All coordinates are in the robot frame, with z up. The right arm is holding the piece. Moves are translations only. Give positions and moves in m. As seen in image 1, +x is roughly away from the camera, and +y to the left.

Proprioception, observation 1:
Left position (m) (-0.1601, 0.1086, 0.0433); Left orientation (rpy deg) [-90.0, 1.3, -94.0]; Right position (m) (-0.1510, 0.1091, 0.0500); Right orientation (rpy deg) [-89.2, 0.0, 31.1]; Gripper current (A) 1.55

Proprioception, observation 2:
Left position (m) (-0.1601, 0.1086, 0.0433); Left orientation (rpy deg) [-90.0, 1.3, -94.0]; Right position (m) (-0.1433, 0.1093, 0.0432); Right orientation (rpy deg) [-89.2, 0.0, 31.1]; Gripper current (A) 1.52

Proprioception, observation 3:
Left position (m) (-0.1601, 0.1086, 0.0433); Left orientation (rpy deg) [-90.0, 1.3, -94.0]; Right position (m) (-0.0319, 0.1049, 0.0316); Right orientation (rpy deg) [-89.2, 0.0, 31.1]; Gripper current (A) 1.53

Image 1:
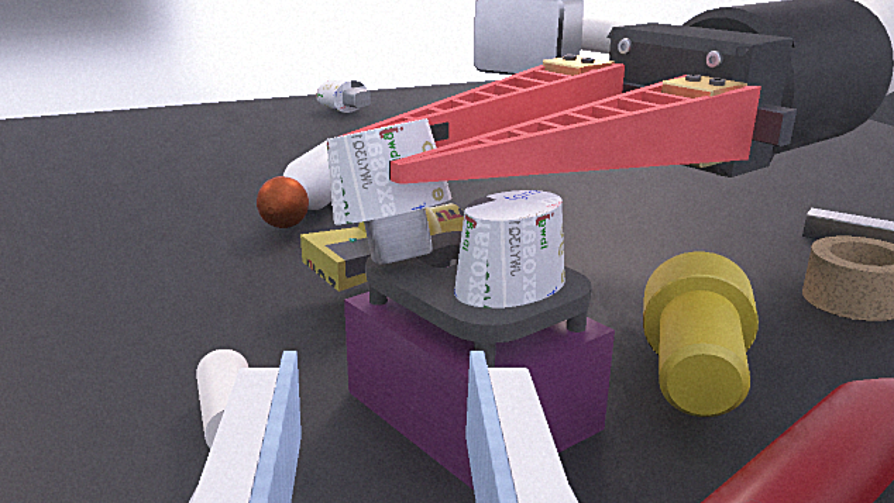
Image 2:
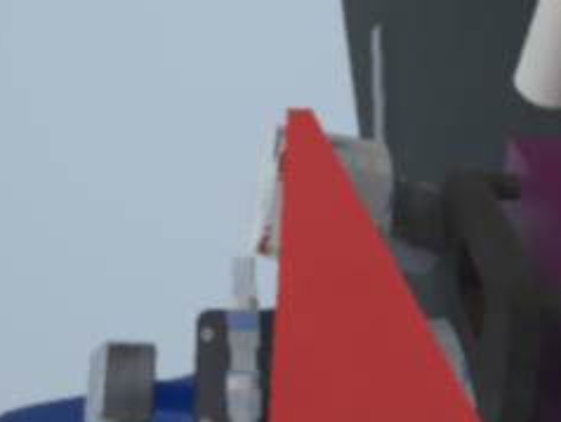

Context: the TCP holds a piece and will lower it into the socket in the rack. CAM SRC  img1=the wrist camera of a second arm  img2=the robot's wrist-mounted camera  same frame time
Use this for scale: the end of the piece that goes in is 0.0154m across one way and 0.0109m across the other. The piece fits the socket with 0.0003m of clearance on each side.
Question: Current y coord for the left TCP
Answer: 0.1086 m
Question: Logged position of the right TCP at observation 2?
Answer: (-0.1433, 0.1093, 0.0432)
